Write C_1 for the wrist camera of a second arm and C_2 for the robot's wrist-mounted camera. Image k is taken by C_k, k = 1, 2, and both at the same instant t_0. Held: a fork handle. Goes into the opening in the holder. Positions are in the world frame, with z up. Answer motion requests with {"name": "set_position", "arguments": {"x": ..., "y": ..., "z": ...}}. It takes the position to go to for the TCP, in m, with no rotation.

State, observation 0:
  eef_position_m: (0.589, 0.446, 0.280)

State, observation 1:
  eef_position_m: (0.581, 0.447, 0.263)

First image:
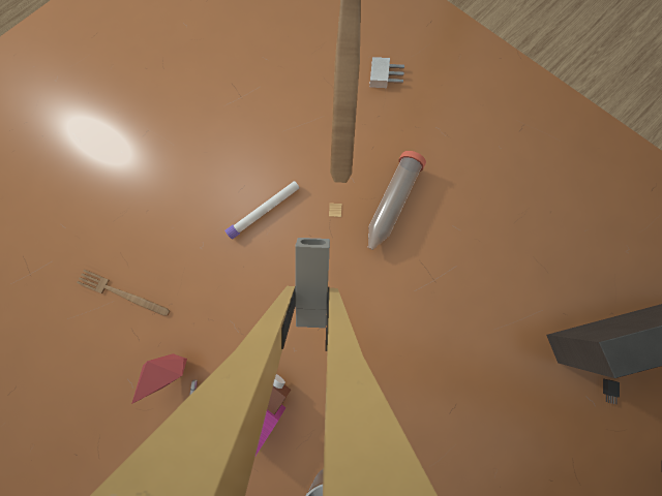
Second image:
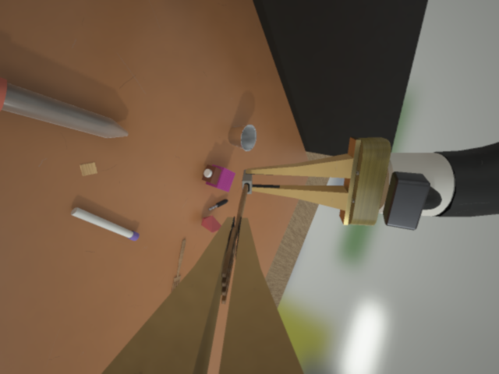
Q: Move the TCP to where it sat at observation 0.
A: {"name": "set_position", "arguments": {"x": 0.589, "y": 0.446, "z": 0.280}}
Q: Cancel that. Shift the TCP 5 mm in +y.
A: {"name": "set_position", "arguments": {"x": 0.581, "y": 0.452, "z": 0.263}}
